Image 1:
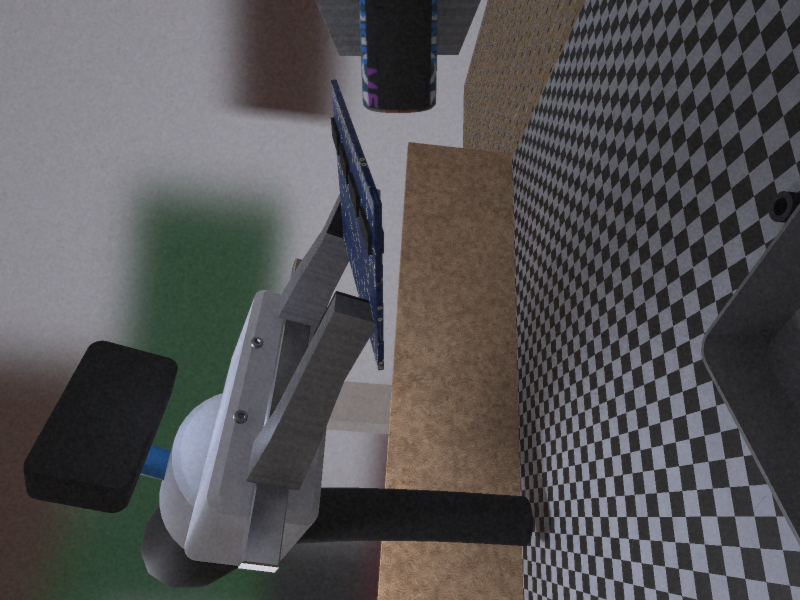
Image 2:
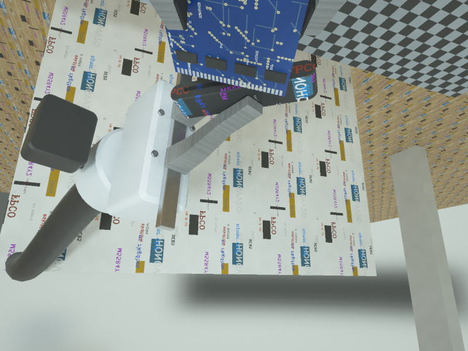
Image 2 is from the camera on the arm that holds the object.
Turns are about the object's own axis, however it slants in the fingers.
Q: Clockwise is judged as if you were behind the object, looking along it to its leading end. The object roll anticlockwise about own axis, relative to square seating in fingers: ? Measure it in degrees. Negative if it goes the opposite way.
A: -13

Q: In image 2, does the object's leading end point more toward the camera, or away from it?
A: away

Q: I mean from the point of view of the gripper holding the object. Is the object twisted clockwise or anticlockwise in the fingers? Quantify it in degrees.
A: 13° clockwise

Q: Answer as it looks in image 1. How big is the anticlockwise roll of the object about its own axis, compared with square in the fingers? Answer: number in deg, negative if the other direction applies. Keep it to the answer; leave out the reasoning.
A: 13
